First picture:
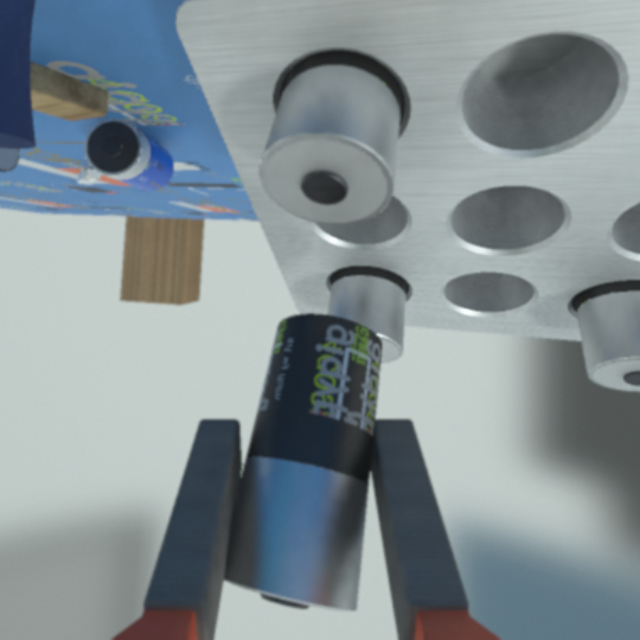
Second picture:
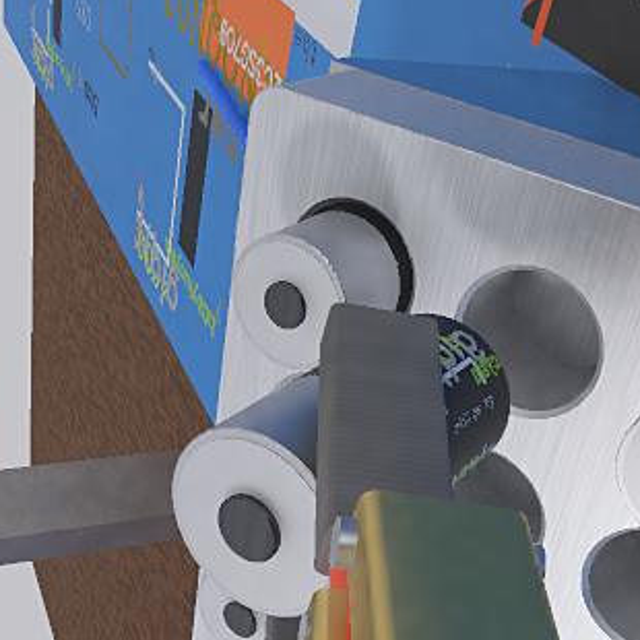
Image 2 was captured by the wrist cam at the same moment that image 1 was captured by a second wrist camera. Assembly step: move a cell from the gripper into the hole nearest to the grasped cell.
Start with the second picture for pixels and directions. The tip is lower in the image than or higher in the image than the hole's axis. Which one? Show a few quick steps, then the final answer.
Tip at (436, 391), hole at (525, 344)
Gap along the axis ≈ 35.1 mm
Pushed straight in, it lands at (521, 325)
Its miss has a component of 17.6 px toward the top of the picture
Scale that way ≈ 5.05 px/mm
Offset = 17.6 / 5.05 = 3.5 mm
Final answer: Higher
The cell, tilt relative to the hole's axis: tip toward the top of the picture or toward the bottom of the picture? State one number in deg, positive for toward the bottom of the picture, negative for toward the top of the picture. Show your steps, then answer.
Tip at (436, 391)
50 mm back along its center line: (251, 526)
If it were straight, that would be at (252, 531)
The difference has a component of 5.2 px toward the top of the picture
At about 6.91 px/mm, that's 5.2 / 6.91 = 0.8 mm
Its tail end leans asin(0.8 / 50) = 1° that way, so its tip points toward the bottom of the picture
Final answer: 1
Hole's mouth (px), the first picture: (357, 220)
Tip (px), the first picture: (329, 336)
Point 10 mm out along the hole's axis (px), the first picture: (353, 248)
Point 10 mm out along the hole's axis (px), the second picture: (503, 361)
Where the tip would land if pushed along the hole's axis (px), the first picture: (347, 223)
